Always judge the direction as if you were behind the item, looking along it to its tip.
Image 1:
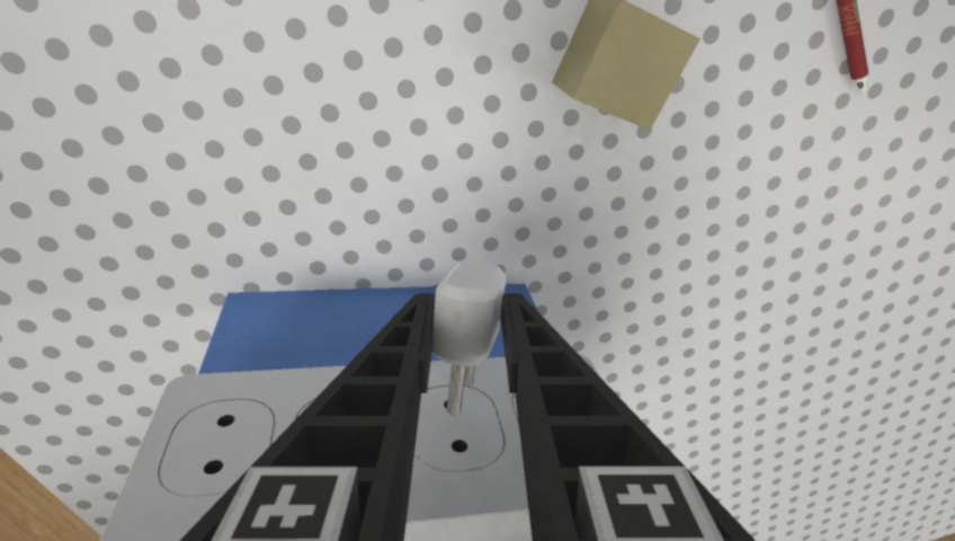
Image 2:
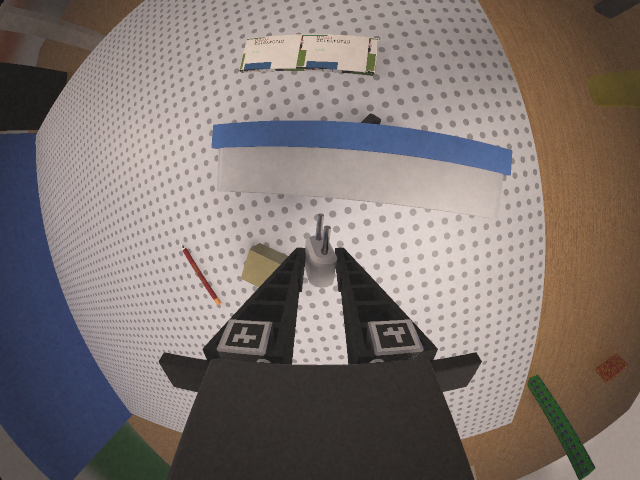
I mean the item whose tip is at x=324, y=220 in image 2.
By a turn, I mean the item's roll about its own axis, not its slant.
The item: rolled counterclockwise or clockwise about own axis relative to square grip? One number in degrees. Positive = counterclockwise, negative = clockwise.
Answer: -12
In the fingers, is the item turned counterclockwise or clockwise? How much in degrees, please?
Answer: clockwise, 12 degrees
